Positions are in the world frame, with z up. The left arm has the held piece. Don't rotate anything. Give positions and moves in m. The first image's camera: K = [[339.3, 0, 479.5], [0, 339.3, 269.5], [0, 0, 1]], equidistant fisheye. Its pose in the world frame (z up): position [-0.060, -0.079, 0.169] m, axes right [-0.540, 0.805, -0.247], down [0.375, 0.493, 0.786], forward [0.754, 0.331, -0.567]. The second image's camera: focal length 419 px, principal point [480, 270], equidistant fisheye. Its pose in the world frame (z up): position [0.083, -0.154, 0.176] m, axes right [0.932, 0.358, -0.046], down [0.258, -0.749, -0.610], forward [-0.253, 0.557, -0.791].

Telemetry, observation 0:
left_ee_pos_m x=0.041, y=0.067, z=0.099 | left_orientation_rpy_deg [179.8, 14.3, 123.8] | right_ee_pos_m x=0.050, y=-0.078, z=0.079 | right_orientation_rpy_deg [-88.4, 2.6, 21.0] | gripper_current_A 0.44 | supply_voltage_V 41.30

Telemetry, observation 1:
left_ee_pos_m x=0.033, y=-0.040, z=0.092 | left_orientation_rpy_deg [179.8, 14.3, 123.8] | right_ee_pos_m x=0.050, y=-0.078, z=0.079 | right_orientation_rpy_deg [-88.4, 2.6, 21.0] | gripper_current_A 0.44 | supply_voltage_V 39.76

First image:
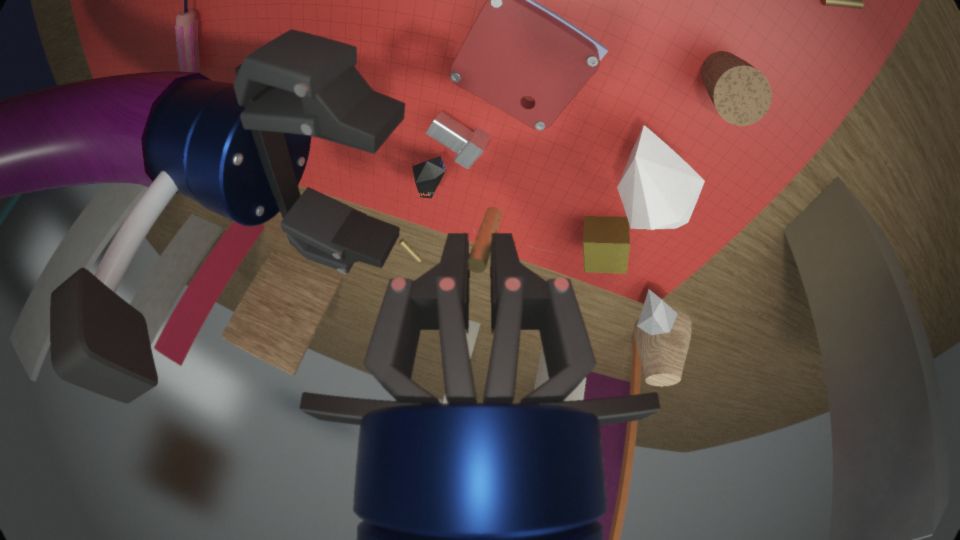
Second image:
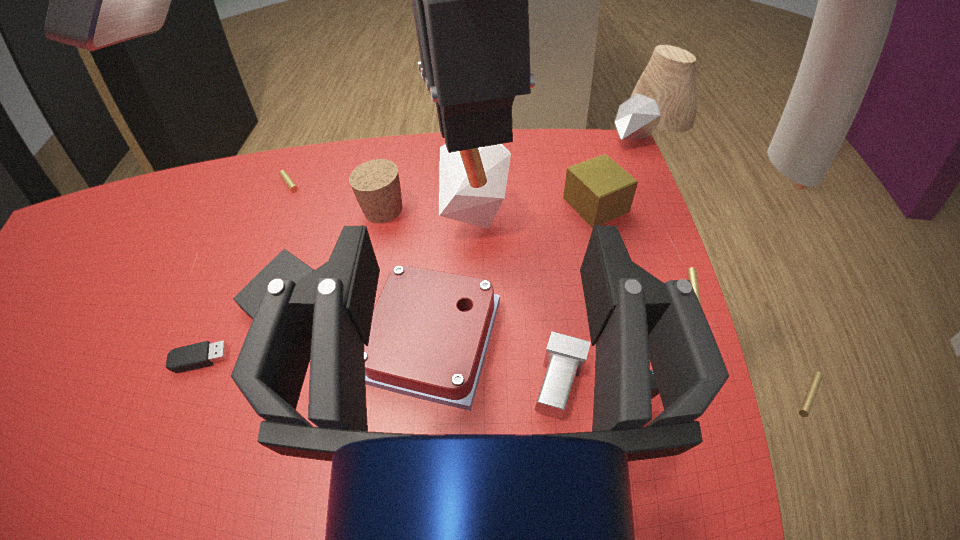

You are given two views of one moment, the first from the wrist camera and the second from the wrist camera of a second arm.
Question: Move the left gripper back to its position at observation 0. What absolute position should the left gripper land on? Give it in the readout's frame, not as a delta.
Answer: x=0.041, y=0.067, z=0.099

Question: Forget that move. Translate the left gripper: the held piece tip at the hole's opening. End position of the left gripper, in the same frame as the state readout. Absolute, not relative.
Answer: x=0.023, y=-0.046, z=0.008
